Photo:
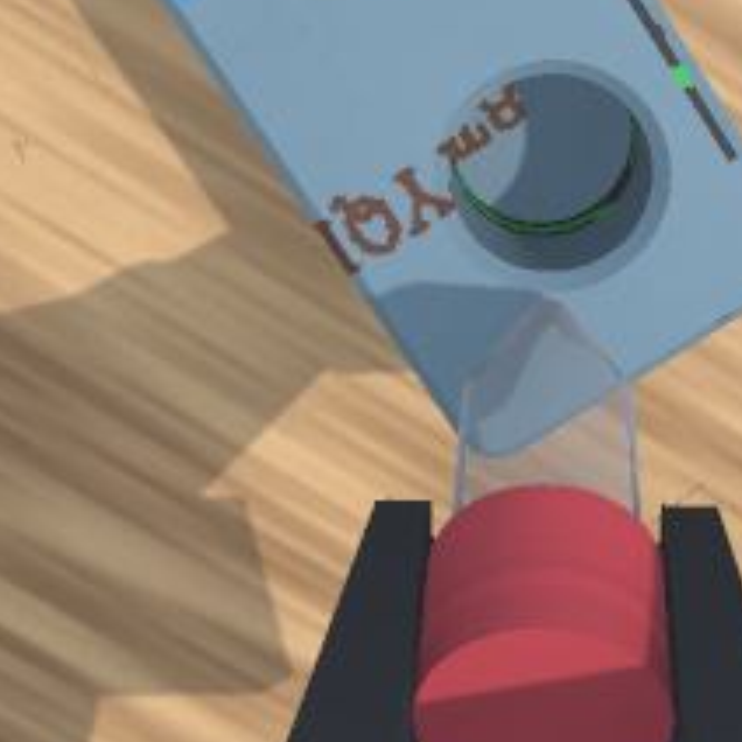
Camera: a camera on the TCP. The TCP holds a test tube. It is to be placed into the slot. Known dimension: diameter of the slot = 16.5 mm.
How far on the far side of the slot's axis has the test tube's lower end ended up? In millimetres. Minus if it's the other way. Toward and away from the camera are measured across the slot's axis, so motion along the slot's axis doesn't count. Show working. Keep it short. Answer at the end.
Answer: Tip at (549, 315), slot at (552, 177)
Gap along the axis ≈ 2.3 mm
Pushed straight in, it lands at (547, 306)
Its miss has a component of 124.6 px away from the camera
Scale that way ≈ 11.98 px/mm
Offset = 124.6 / 11.98 = 10.4 mm
So: +10.4
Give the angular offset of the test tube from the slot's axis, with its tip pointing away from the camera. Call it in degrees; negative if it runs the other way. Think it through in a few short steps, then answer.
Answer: If it were straight, the test tube would be seen about 18° from end-on
It's seen about 37° from end-on
Its rear end leans 37 - 18 = 19° away from the camera, so its tip points towards the camera
So: -19
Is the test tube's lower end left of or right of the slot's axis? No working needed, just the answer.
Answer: left
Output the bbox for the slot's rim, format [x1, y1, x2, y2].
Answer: [450, 76, 654, 276]
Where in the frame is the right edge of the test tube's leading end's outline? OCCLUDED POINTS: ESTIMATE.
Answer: (568, 312)
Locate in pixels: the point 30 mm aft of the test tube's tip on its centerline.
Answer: (545, 595)
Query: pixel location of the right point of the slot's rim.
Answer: (652, 155)
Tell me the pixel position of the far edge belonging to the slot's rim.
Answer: (573, 274)
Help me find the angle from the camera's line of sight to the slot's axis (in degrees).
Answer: 13 deg
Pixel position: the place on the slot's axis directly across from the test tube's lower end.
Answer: (554, 184)
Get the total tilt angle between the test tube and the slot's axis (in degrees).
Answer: 19 deg
